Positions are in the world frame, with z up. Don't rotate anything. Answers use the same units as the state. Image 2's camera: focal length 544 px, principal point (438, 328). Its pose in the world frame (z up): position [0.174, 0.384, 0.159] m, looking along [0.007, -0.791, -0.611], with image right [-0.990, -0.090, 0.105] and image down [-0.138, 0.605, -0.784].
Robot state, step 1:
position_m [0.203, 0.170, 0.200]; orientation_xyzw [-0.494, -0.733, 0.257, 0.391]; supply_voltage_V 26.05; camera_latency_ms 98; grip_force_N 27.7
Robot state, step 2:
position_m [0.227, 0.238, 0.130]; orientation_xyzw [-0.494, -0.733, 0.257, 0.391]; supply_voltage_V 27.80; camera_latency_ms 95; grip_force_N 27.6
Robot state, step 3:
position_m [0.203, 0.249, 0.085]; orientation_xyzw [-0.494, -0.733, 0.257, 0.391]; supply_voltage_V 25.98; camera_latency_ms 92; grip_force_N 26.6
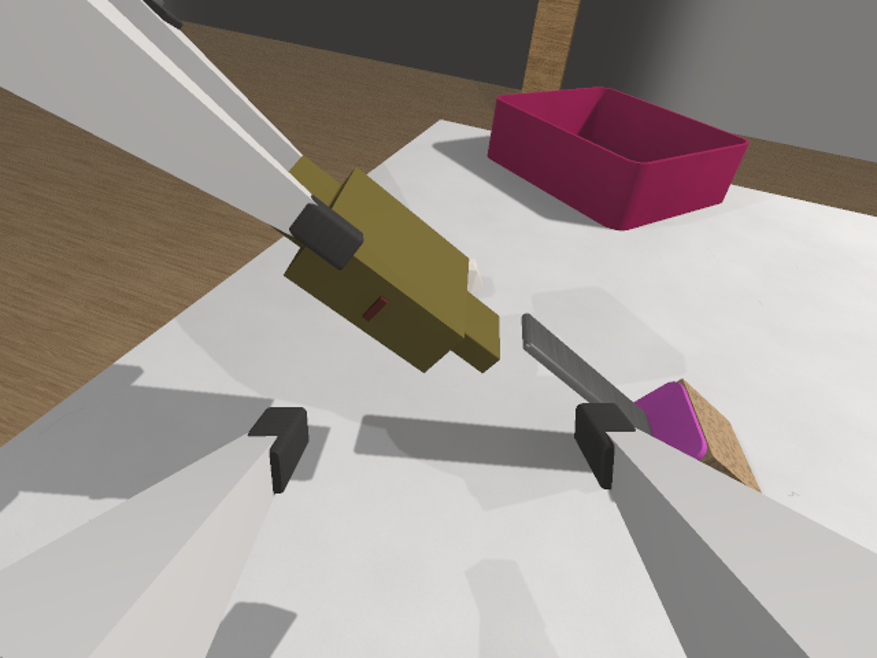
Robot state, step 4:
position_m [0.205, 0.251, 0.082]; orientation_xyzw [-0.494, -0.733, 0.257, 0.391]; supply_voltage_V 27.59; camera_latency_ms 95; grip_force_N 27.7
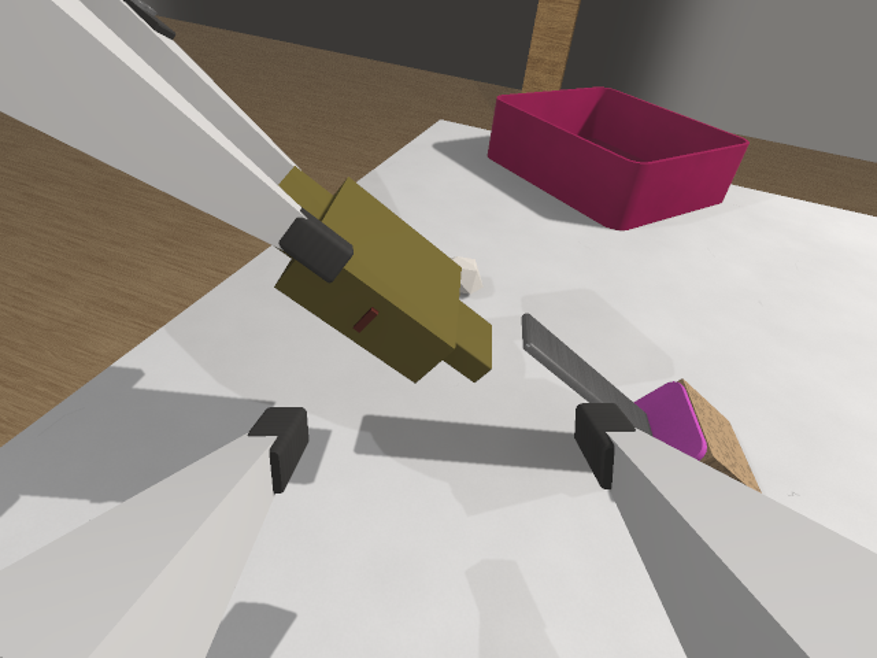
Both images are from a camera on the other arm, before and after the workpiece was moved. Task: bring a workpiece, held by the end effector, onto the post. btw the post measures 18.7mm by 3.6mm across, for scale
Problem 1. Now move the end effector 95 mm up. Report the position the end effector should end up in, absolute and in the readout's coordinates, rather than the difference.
[0.205, 0.251, 0.177]
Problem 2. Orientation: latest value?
[-0.494, -0.733, 0.257, 0.391]
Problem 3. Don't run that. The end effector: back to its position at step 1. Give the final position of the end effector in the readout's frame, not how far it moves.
[0.203, 0.170, 0.200]
